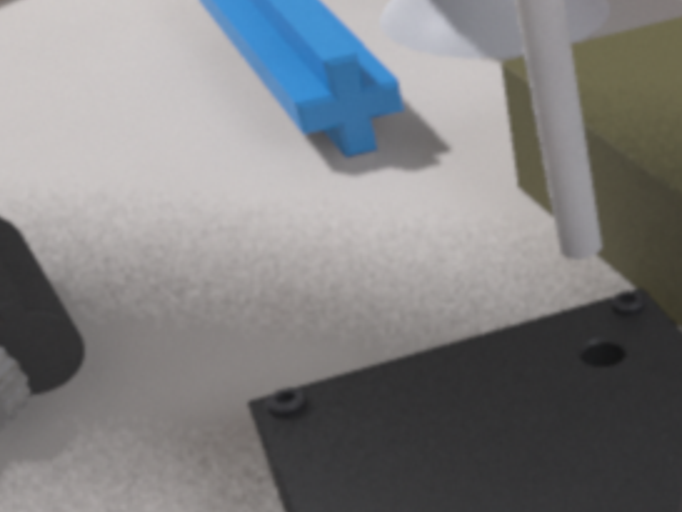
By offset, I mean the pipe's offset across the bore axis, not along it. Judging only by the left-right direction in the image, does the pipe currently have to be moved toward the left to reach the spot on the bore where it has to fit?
No

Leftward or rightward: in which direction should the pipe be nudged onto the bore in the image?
Rightward

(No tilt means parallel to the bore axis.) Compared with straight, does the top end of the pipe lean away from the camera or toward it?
toward

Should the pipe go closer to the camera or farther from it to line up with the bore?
Closer

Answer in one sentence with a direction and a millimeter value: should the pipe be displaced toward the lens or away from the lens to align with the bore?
It should be displaced 3 mm toward the lens.

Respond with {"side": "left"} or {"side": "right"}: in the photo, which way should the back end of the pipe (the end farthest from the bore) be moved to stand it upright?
{"side": "right"}

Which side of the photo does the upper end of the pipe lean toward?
The left.

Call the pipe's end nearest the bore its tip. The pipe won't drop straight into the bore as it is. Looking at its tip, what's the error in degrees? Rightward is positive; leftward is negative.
+3°
